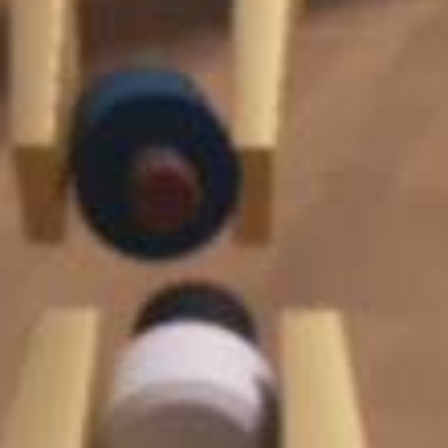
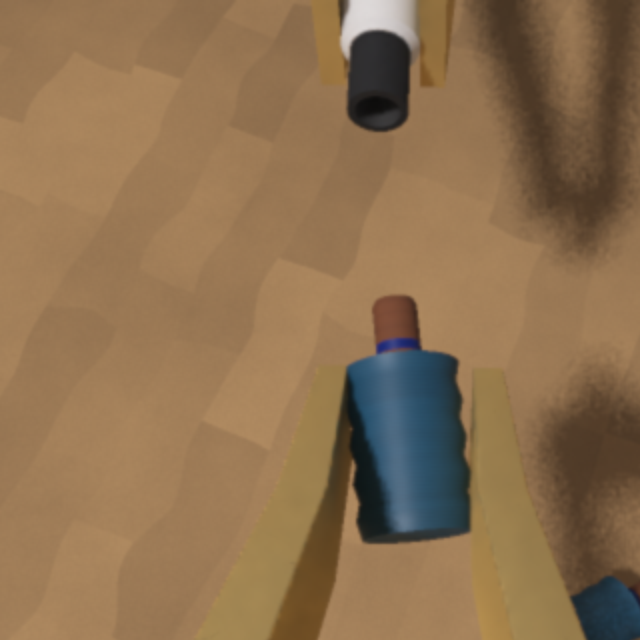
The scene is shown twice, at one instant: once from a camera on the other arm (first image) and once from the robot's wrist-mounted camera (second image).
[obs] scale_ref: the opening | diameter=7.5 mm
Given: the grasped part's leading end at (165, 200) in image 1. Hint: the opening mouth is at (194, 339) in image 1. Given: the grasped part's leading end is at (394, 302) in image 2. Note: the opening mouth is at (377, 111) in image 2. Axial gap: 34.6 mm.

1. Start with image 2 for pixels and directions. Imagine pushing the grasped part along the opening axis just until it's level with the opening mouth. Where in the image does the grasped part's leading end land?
(401, 111)
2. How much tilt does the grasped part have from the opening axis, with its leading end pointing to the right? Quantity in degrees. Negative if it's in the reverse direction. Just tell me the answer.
-7.6
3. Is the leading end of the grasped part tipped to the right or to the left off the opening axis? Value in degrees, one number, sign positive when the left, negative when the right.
7.6
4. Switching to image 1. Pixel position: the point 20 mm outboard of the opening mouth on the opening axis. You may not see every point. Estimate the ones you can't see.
(200, 255)
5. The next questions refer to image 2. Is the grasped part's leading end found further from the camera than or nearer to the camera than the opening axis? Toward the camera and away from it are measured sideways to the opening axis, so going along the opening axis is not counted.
nearer
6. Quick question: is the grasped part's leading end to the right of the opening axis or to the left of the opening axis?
right
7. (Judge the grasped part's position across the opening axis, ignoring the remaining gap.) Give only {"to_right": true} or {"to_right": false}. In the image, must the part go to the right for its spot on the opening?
{"to_right": false}
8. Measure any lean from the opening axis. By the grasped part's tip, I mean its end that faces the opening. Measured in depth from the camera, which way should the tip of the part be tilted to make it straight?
Away from the camera
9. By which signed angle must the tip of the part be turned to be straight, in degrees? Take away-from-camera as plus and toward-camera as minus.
+6.1°
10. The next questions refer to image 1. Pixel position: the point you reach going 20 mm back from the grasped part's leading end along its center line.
(150, 162)
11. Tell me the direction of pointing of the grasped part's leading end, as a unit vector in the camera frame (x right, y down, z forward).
[0.12, 0.37, -0.92]
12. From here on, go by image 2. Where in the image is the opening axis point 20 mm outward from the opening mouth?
(372, 219)
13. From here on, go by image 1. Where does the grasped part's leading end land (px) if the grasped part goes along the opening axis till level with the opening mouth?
(147, 335)
